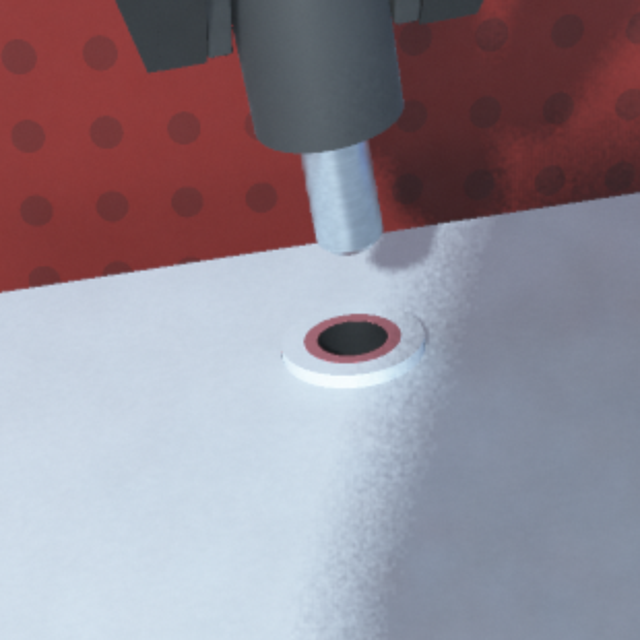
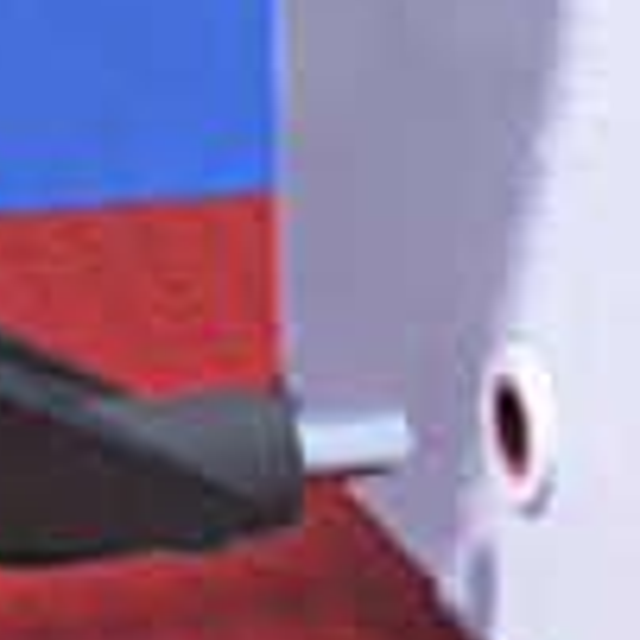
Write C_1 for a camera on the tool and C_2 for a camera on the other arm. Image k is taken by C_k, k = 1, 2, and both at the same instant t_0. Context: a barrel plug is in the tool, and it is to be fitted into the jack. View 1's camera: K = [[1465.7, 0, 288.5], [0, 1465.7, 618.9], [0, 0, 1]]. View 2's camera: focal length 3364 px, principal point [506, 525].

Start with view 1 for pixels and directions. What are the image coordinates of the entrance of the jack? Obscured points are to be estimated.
[352, 338]
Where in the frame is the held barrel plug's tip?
[351, 243]
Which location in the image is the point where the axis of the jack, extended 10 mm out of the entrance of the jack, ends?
[343, 230]
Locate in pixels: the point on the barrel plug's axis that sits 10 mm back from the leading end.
[331, 129]
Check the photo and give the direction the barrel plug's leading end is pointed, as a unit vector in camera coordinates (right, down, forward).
[0.19, 0.71, 0.67]
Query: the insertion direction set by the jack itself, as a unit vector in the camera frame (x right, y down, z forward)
[0.10, 0.76, 0.64]
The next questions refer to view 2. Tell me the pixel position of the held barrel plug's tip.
[401, 435]
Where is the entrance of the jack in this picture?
[511, 426]
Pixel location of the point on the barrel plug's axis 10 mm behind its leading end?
[283, 453]
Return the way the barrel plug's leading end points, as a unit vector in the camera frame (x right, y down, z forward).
[0.88, -0.15, 0.46]
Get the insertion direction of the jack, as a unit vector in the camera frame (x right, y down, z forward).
[0.92, -0.15, 0.36]
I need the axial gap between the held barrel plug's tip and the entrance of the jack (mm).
9.0
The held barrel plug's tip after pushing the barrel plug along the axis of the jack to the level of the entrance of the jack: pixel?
[509, 419]
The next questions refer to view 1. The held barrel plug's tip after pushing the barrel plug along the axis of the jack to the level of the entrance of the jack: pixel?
[358, 340]
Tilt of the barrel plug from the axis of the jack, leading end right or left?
Right
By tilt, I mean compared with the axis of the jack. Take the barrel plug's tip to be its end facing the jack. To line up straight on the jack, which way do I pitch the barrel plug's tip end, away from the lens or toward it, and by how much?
Toward the lens, 3°
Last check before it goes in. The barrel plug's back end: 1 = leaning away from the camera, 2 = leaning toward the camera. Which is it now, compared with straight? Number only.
2
